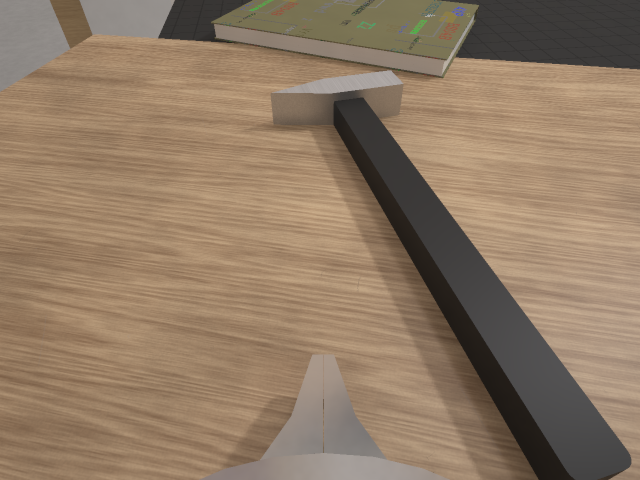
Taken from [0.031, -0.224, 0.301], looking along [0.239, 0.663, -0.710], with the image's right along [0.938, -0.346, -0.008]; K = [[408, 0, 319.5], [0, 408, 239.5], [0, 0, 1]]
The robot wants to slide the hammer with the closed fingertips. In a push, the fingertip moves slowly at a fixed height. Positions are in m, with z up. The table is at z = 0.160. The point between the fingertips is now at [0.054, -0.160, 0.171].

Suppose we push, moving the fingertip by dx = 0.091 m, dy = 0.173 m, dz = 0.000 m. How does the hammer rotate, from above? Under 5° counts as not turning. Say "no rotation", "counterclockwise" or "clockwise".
counterclockwise

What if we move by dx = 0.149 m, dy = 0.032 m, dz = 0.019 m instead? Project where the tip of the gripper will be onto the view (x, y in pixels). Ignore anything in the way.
[608, 175]
